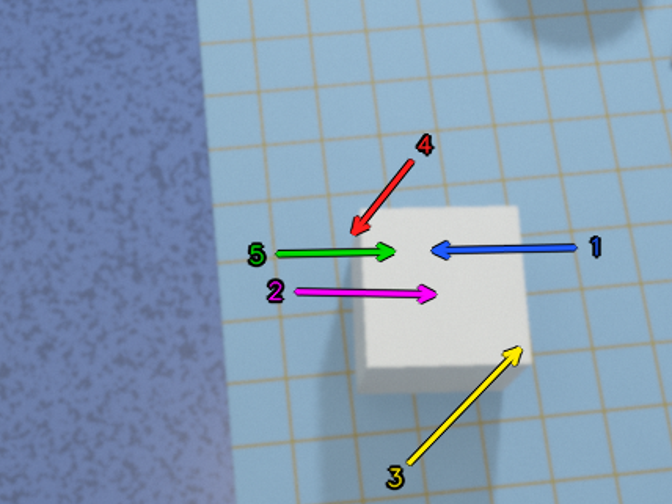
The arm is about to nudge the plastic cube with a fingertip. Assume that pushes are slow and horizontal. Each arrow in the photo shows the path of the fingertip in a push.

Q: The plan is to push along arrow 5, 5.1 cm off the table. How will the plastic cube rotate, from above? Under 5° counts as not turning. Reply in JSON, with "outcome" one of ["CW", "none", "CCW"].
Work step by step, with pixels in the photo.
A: The push goes from (278, 253) to (391, 251).
In the photo, it goes mostly right.
The center of mass is at (434, 303). Projected to the push's height, it's at (440, 292).
The push's line passes above the center of mass.
Pushing right, above the center of mass, turns it clockwise.
Answer: {"outcome": "CW"}
